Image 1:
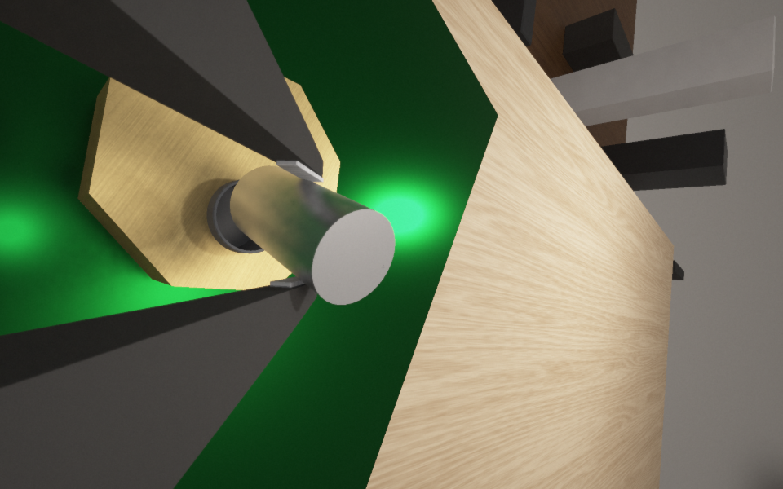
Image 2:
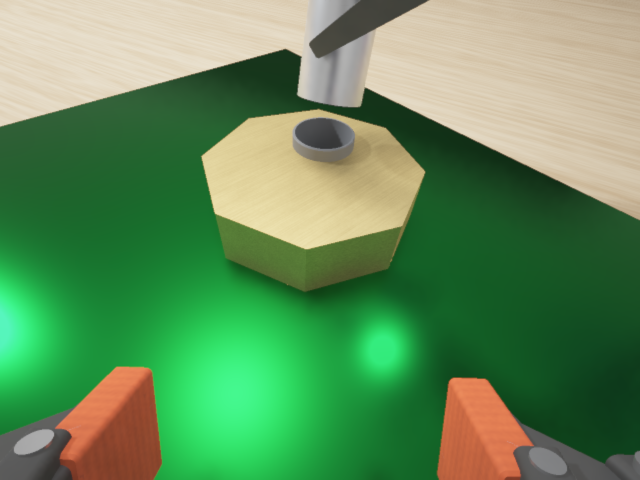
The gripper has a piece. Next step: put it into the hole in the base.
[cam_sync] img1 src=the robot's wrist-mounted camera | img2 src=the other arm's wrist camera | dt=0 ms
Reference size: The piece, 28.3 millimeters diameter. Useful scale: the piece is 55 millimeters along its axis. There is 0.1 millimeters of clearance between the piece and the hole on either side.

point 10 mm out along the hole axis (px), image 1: [263, 215]
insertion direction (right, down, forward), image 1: [-0.72, -0.03, 0.70]
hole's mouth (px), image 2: [323, 132]
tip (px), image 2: [329, 99]
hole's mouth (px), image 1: [251, 216]

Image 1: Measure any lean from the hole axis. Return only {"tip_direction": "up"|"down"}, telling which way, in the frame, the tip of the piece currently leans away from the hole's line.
{"tip_direction": "up"}

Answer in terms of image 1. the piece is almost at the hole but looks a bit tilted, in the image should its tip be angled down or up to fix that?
its tip should be angled down.
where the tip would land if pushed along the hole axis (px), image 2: [326, 138]
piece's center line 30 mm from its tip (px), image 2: [342, 20]
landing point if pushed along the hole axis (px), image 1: [245, 205]
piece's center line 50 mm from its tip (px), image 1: [346, 252]
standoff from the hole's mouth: 19.1 mm
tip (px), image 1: [268, 203]
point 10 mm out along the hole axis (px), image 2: [325, 113]

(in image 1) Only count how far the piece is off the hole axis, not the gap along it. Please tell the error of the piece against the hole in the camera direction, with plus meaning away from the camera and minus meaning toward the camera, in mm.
-1.9 mm

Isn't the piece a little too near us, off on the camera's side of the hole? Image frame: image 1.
Yes

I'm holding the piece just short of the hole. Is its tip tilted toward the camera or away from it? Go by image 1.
Away from the camera.

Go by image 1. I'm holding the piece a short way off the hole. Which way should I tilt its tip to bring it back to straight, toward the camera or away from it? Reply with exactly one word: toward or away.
toward

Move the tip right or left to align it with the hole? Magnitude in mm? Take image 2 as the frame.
left, 1.4 mm
